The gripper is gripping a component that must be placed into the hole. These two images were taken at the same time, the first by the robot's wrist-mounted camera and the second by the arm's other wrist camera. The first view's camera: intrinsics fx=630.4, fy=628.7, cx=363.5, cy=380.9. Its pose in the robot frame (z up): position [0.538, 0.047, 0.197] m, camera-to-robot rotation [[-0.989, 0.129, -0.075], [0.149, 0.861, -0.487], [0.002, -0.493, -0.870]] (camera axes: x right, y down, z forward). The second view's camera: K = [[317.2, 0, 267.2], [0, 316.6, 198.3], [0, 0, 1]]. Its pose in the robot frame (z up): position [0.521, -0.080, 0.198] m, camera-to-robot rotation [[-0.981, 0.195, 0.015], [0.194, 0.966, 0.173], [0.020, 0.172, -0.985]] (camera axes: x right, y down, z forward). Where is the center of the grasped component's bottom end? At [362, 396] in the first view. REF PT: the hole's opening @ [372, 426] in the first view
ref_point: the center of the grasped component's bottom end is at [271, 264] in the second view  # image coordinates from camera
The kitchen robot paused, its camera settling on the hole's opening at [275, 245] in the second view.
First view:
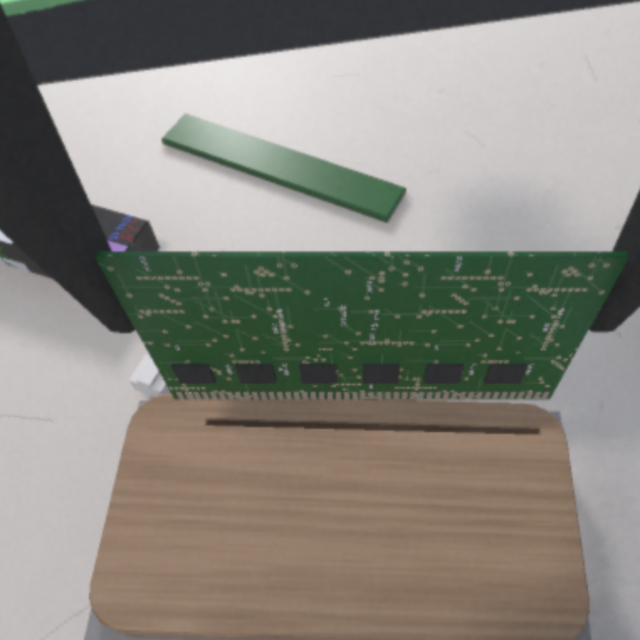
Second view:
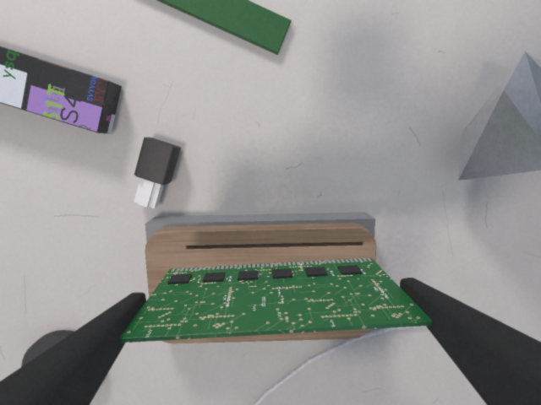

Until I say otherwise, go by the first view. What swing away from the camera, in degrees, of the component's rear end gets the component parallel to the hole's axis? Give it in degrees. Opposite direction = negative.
0
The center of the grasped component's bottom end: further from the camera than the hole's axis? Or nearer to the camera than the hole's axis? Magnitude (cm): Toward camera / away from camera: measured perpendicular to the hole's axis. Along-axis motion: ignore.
0.19 cm nearer
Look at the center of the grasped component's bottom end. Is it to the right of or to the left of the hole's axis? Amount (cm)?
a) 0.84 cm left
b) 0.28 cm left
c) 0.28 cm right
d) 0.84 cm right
b
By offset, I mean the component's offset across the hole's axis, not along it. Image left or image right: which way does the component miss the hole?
Image left
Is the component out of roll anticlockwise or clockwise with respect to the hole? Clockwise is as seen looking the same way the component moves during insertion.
anticlockwise
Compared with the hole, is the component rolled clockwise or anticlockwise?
anticlockwise
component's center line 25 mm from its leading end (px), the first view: [362, 341]
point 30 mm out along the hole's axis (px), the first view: [374, 371]
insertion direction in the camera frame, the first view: [0.00, 0.49, 0.87]
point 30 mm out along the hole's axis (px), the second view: [278, 268]
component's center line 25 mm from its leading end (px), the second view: [273, 289]
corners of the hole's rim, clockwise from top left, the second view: [190, 245], [359, 242], [359, 245], [190, 249]
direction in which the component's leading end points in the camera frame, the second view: [-0.02, -0.17, 0.98]
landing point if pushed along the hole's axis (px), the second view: [269, 249]
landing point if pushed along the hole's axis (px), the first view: [362, 432]
